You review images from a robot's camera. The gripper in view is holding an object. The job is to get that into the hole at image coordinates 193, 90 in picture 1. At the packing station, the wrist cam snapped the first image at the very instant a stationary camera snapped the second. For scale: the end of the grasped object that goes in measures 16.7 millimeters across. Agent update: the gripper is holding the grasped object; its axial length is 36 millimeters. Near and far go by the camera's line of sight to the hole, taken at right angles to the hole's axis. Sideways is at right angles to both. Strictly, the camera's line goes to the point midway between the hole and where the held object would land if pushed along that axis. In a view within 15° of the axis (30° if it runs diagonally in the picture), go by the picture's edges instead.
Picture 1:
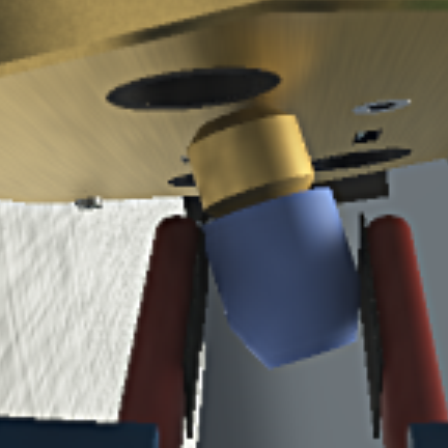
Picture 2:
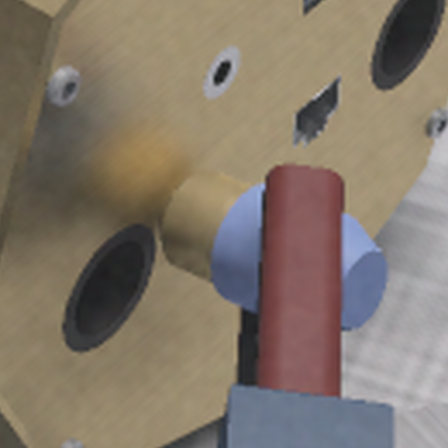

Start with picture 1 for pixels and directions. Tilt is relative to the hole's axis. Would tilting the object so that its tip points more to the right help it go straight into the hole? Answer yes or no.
yes

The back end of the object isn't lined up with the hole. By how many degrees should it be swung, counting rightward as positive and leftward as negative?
-10.4°

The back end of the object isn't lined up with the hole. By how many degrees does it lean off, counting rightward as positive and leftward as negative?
+10.4°

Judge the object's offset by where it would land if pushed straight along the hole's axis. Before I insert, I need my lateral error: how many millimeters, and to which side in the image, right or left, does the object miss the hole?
5.3 mm, right

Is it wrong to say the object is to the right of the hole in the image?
No

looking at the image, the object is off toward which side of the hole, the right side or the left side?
the right side

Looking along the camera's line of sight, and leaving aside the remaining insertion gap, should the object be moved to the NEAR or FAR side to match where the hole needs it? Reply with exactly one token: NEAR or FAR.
NEAR

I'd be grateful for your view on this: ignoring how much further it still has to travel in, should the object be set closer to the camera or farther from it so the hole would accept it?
closer
